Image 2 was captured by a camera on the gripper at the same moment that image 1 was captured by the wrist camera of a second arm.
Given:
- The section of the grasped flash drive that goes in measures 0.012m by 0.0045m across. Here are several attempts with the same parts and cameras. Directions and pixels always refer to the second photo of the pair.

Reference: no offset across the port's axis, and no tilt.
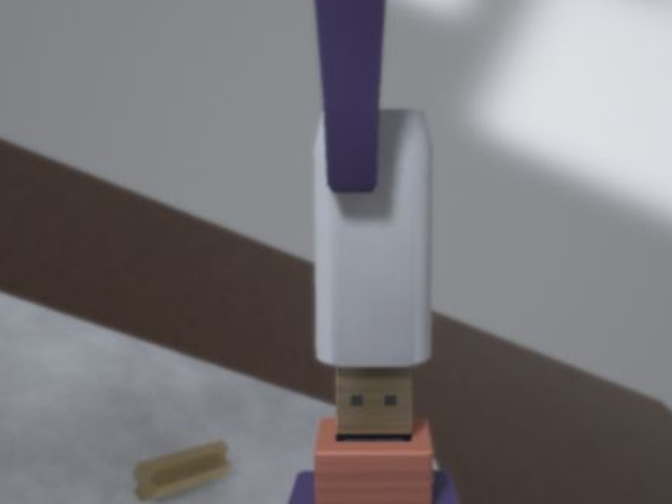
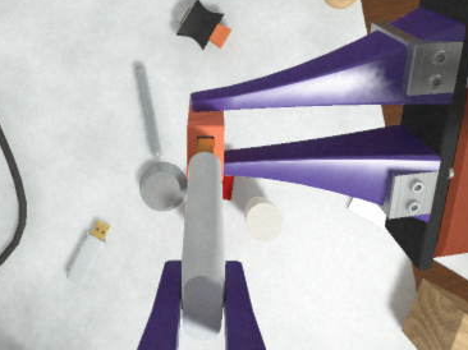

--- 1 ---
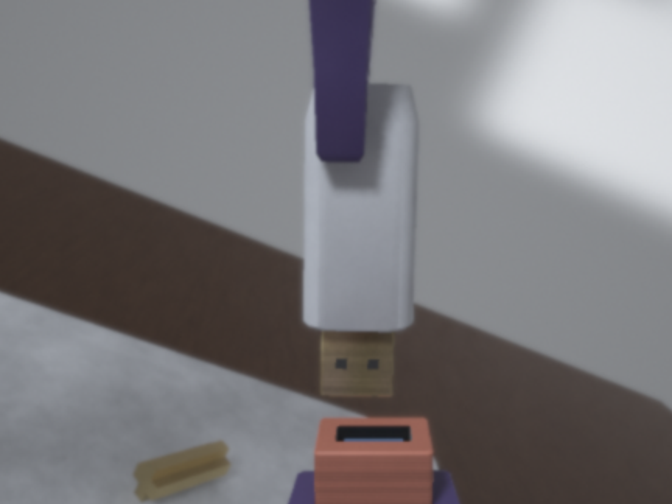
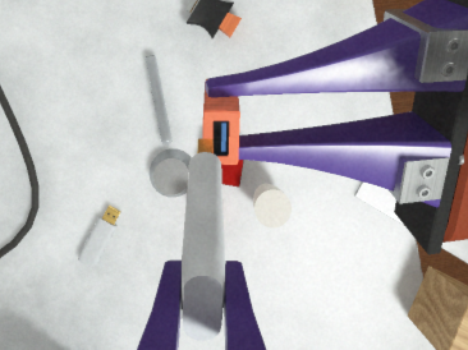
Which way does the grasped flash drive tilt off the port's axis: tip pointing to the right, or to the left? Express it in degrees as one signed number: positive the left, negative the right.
1
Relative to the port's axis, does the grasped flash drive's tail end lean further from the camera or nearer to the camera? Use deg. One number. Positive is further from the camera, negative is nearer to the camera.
-1
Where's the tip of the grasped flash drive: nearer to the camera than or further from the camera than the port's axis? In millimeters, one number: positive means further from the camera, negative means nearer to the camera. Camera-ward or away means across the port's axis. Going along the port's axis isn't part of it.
2.8
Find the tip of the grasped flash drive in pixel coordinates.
(205,156)
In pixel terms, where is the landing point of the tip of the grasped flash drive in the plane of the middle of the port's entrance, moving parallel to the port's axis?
(205,146)

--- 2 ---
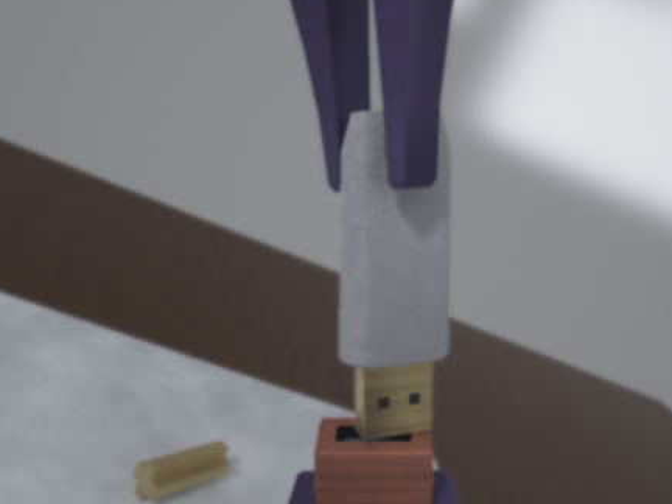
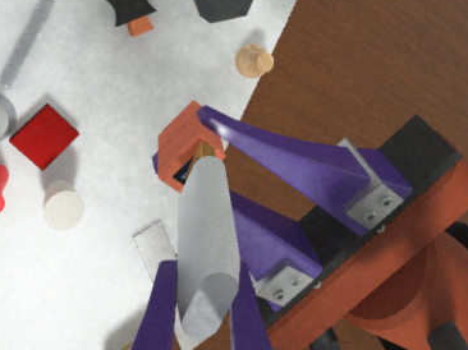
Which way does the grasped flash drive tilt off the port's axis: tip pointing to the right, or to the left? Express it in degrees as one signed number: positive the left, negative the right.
-3
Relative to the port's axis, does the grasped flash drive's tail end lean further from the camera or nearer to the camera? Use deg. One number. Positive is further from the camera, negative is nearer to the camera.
-4
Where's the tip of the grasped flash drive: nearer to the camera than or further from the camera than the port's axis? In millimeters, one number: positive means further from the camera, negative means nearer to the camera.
-2.1
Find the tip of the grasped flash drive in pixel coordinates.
(199,161)
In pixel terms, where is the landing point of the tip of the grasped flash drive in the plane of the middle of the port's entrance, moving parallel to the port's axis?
(199,160)

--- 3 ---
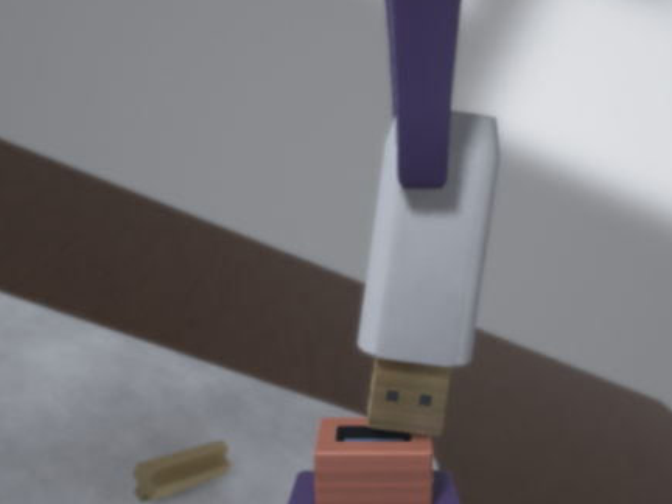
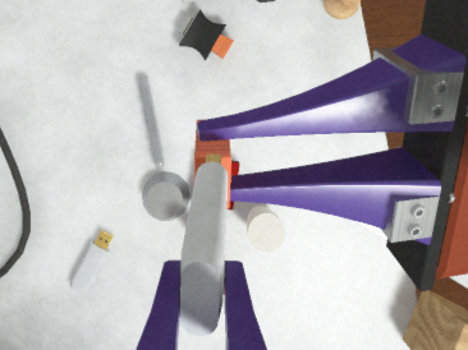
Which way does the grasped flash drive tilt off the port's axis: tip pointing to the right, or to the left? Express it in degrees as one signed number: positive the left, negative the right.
-3
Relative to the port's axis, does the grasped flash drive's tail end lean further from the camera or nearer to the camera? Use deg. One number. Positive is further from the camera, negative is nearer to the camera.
-8
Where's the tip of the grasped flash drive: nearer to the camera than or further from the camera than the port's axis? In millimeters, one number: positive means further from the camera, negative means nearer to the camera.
-4.8
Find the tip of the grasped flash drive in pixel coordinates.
(213,172)
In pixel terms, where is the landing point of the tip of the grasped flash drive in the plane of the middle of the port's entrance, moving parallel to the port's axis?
(213,169)

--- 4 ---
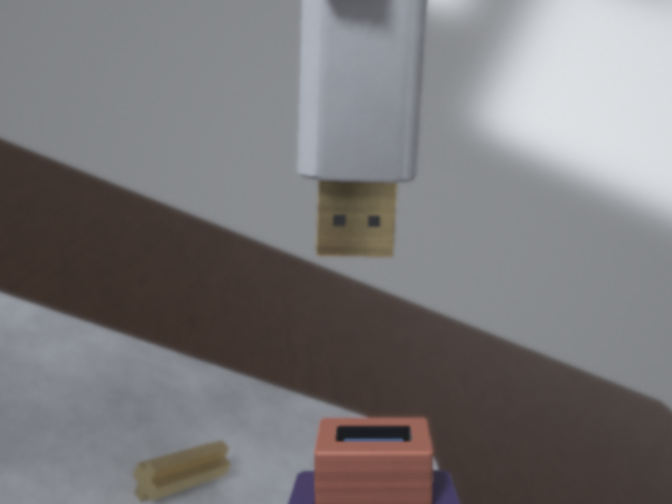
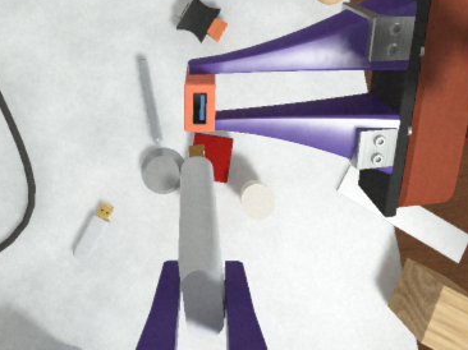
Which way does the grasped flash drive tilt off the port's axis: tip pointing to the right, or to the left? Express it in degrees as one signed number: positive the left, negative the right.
2
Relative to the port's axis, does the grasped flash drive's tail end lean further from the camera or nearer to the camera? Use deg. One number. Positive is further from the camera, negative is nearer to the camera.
-3
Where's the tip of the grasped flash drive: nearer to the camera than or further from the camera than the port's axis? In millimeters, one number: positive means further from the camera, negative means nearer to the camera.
3.1
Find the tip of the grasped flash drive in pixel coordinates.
(197,163)
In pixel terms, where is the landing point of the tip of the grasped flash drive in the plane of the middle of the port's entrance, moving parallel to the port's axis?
(200,116)
